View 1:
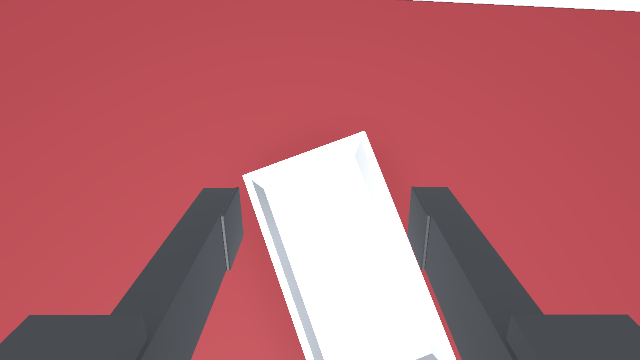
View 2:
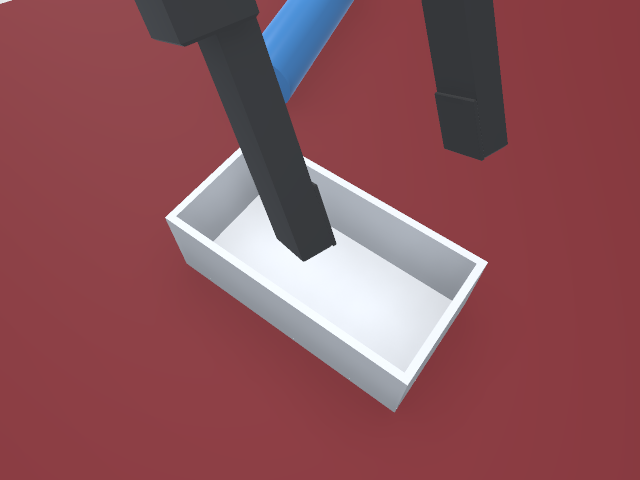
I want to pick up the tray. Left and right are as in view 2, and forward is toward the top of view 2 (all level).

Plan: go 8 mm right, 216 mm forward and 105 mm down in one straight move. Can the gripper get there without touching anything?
No
